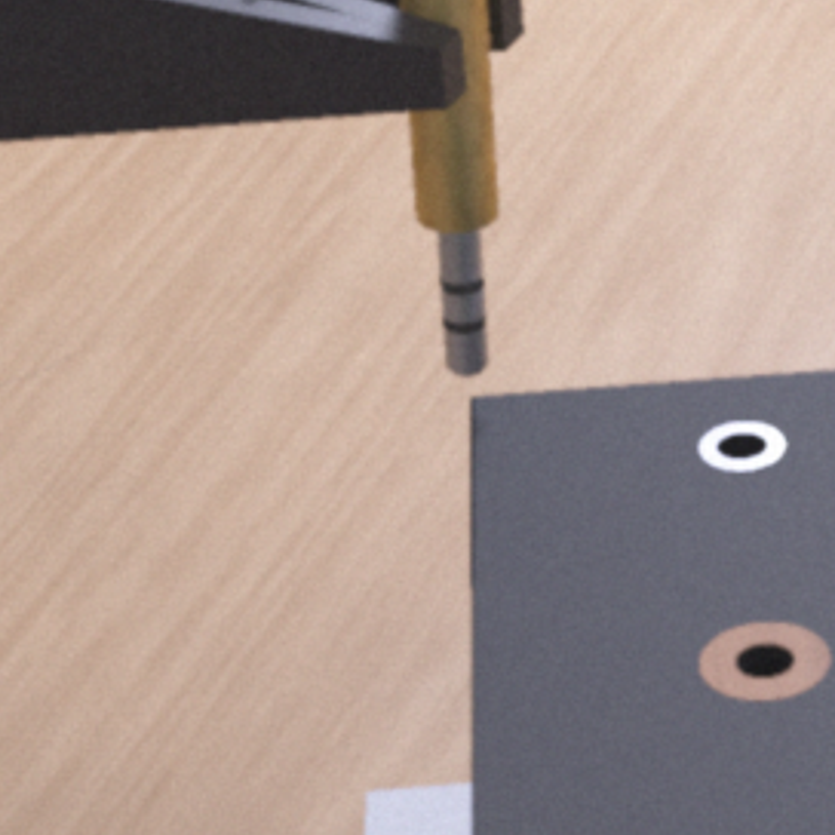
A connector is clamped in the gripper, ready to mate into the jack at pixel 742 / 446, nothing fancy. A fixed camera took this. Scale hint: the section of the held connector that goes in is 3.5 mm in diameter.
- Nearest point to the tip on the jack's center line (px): (740, 416)
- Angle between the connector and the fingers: 90°
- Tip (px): (467, 369)
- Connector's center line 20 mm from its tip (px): (453, 146)

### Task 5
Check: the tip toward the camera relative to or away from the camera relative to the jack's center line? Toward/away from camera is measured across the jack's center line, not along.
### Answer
Away

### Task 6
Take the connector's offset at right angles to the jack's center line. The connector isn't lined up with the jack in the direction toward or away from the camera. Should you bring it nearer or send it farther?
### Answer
Nearer

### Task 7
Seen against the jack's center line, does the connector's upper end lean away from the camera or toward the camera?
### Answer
Away
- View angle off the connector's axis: 61°
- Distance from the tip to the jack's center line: 23.7 mm
